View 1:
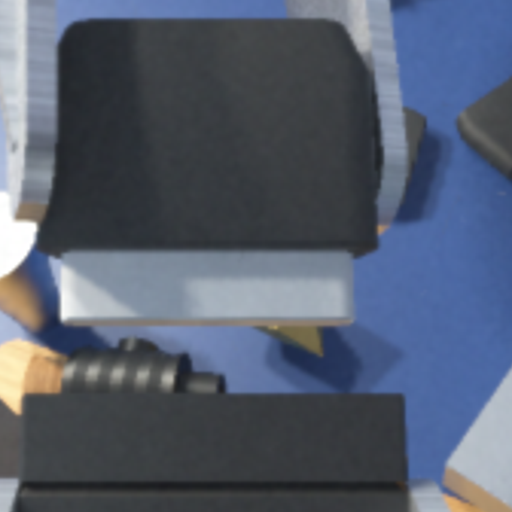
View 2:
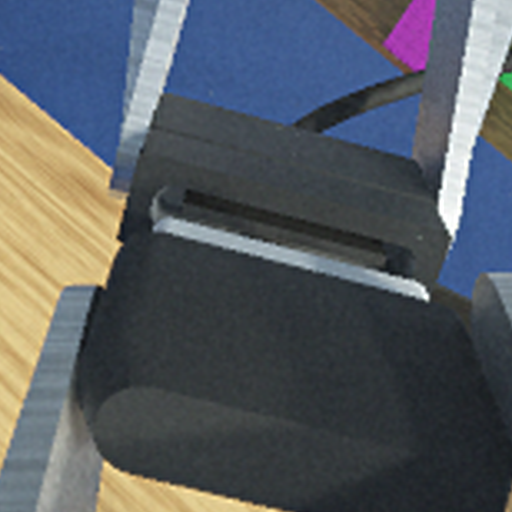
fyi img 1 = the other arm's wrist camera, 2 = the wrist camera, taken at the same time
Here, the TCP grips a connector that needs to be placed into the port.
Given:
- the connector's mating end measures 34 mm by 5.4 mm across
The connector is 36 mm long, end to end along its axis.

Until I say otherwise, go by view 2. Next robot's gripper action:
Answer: It's lined up and straight, so slide it straight in.
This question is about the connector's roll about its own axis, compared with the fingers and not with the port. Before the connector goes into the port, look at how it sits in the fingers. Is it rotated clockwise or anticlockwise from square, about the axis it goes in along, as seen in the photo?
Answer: It's rotated clockwise from square.
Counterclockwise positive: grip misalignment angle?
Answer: -17°
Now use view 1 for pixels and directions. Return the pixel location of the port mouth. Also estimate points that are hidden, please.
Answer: (210, 397)
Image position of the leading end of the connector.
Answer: (207, 322)
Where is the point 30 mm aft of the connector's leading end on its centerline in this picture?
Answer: (205, 80)
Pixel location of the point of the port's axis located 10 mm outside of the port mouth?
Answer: (210, 311)
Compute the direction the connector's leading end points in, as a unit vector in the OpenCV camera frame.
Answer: [0.00, 0.98, -0.19]
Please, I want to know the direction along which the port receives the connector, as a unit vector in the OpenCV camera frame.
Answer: [0.00, 0.98, -0.20]
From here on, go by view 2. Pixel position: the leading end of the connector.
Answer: (289, 269)
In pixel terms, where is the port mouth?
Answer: (284, 238)
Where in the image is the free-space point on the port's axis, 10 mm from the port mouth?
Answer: (286, 274)
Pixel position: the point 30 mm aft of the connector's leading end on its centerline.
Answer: (298, 425)
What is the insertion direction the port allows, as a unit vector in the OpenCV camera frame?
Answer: [-0.01, -0.22, 0.98]
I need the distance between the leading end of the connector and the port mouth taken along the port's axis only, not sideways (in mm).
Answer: 8.6 mm
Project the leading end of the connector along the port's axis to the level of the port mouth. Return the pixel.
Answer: (287, 238)
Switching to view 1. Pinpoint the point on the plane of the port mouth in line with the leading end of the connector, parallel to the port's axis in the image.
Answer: (207, 397)
